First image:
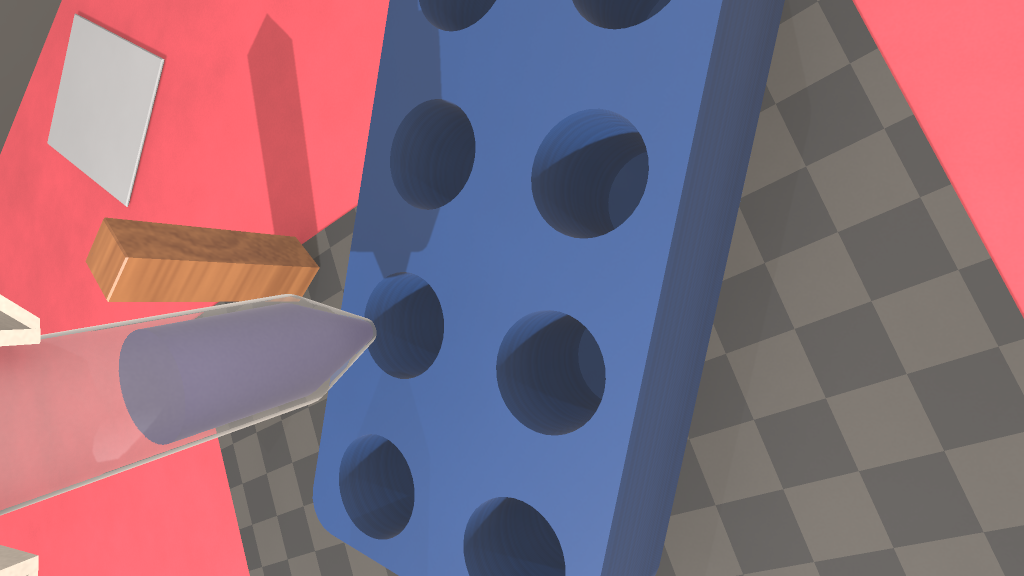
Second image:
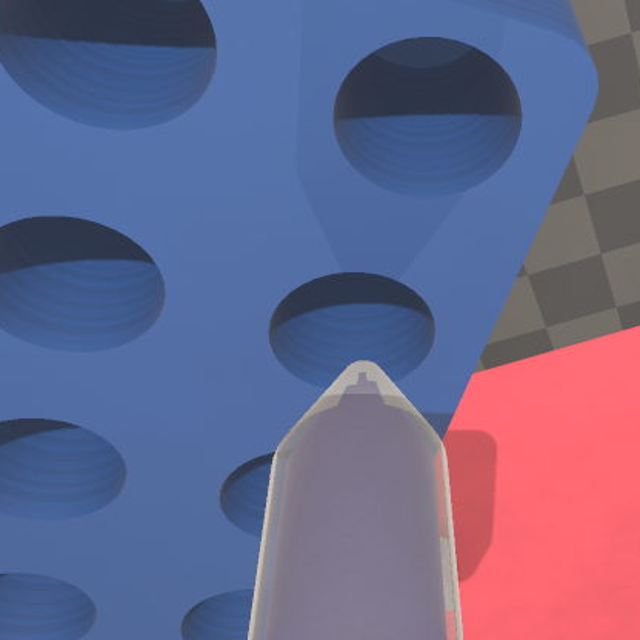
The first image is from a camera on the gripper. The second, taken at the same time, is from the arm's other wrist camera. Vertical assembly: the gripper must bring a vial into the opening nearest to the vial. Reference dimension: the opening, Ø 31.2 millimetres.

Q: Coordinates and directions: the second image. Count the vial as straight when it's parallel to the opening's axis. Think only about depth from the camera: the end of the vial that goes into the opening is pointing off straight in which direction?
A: Away from the camera
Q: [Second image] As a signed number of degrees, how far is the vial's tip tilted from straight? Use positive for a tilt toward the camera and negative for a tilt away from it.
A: -8°
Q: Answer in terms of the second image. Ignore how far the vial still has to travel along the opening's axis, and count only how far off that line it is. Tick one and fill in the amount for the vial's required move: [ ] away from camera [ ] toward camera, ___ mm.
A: Away from camera, 1.1 mm
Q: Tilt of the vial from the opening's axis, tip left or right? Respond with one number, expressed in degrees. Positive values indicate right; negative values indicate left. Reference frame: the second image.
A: 0
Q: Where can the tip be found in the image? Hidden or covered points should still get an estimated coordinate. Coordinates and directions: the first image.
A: (367, 330)
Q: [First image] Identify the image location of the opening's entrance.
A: (402, 325)
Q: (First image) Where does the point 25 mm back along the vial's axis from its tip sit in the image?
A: (293, 349)
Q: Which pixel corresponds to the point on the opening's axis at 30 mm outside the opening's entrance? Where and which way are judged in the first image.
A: (320, 329)
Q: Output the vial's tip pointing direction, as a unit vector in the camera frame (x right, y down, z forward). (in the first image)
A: [0.53, -0.14, 0.84]
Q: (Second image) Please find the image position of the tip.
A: (363, 375)
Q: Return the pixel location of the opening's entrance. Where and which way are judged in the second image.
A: (353, 334)
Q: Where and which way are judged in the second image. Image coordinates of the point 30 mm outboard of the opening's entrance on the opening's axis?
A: (349, 457)
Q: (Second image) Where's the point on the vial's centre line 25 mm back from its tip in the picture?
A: (360, 471)
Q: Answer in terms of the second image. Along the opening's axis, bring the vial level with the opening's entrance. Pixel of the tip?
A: (363, 330)
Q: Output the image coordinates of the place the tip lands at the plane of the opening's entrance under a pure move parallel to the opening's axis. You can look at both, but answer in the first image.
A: (397, 329)
